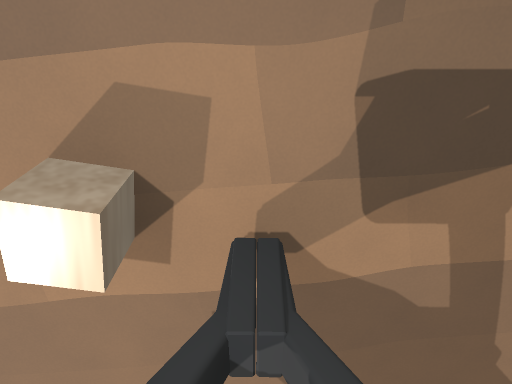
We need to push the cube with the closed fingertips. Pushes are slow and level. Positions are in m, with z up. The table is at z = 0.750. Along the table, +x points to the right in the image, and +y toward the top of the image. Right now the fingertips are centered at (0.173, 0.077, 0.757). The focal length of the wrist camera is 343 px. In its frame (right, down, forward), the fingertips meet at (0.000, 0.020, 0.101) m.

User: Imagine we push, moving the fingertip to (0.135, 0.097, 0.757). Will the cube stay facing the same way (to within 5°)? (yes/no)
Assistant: no

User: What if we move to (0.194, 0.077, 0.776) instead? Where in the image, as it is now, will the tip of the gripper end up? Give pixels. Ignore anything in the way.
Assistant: (340, 310)
